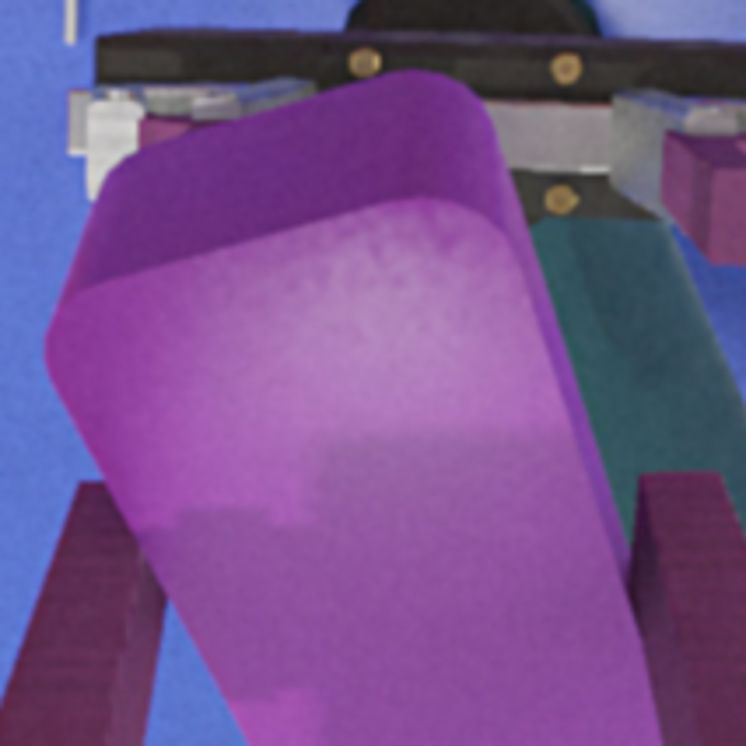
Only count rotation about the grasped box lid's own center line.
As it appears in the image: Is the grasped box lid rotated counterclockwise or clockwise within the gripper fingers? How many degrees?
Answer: 17° counterclockwise

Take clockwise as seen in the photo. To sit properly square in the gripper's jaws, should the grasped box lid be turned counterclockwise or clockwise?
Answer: clockwise

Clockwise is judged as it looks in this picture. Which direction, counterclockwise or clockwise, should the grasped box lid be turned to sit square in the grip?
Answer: clockwise

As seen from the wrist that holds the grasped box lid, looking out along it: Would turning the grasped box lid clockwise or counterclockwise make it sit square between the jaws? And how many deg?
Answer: 17° clockwise
